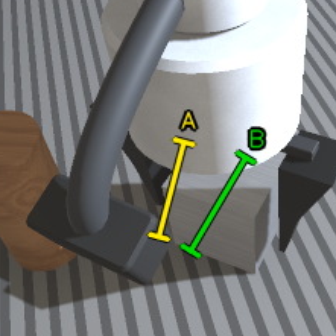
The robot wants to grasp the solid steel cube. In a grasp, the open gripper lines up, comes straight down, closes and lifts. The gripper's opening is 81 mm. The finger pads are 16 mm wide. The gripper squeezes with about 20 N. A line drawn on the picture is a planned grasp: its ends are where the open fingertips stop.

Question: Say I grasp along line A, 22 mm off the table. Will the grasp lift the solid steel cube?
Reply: No
